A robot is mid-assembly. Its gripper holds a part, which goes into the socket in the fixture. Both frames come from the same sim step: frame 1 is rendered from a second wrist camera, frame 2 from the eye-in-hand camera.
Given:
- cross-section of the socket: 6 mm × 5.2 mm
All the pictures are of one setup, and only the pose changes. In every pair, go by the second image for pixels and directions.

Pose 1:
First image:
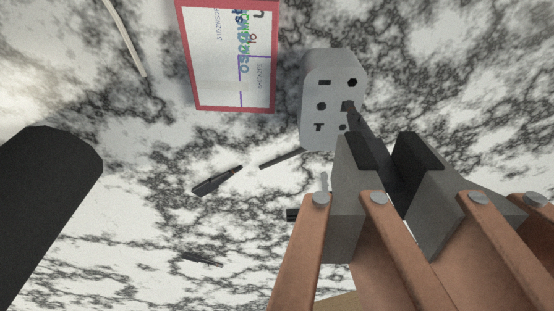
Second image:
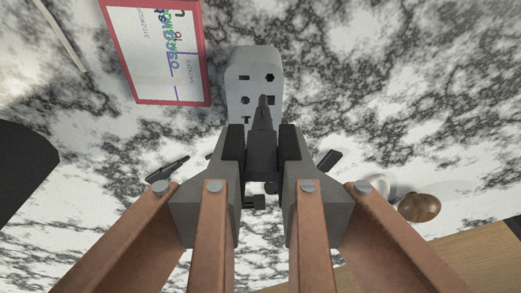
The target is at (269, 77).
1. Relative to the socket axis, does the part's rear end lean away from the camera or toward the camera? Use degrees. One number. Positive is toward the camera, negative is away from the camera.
3
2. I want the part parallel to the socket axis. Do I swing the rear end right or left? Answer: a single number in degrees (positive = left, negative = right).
-1
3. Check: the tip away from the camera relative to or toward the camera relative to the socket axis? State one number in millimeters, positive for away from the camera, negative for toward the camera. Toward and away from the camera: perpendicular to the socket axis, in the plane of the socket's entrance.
5.3
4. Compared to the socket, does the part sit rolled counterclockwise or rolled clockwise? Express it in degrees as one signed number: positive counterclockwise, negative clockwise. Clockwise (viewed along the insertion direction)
0
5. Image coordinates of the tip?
(263, 96)

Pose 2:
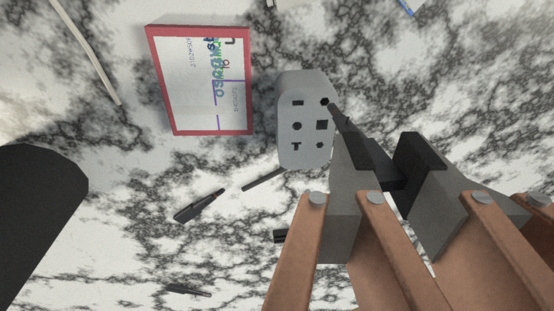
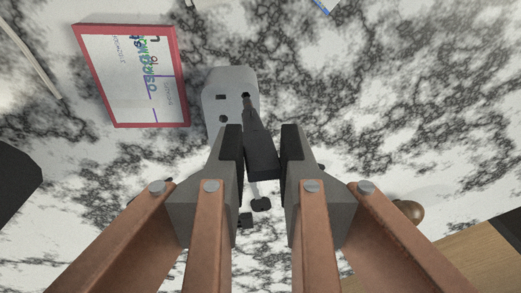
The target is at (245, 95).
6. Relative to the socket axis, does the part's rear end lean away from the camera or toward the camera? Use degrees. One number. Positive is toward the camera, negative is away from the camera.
0
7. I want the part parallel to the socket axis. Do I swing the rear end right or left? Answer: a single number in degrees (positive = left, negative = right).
5
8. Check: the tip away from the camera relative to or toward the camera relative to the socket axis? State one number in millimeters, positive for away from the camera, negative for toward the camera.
-3.2
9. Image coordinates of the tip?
(246, 99)

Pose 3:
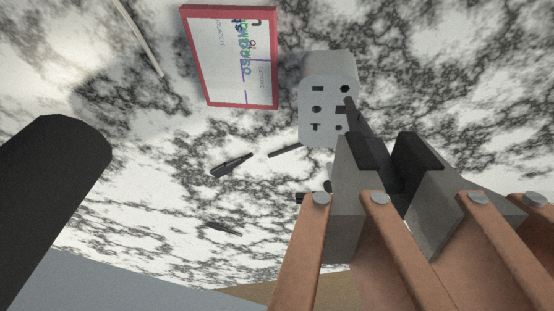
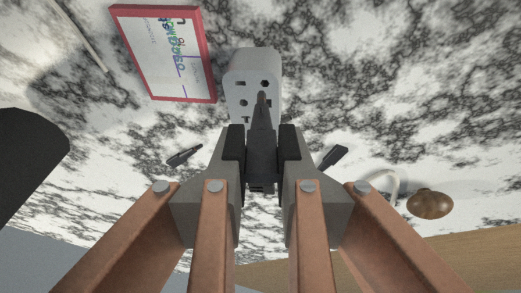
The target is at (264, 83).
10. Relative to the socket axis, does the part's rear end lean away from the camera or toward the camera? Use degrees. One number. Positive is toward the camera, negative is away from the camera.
8
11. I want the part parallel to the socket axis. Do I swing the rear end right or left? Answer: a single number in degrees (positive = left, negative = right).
6
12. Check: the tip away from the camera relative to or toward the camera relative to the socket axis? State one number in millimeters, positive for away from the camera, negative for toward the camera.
-4.2
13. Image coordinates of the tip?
(261, 92)

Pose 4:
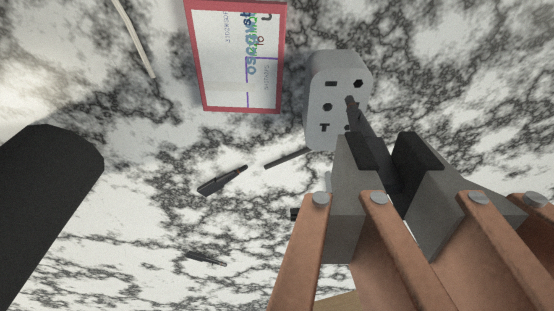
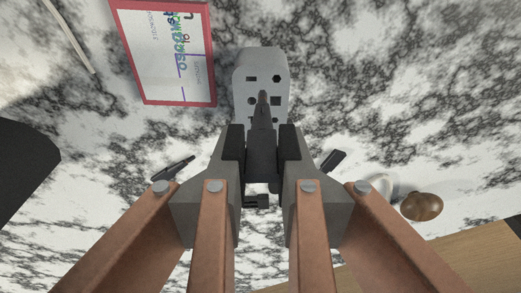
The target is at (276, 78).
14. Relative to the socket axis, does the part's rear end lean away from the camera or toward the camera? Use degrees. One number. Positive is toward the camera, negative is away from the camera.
-1
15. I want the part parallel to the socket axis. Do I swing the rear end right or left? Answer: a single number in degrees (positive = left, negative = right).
-1
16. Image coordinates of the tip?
(262, 92)

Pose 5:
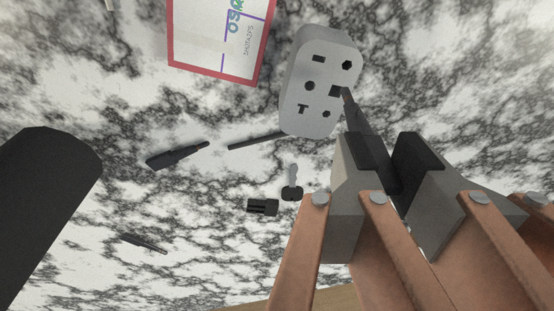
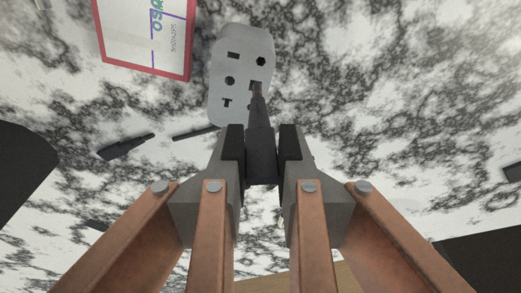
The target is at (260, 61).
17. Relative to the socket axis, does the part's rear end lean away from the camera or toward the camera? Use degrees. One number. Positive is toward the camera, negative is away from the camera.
-7
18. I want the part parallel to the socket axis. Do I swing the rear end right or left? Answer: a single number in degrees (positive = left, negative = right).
3
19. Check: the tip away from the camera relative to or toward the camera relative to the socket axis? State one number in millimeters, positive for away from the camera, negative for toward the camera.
8.3
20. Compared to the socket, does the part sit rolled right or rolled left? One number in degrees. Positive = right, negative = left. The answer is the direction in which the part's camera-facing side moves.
-15
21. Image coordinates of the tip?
(256, 83)
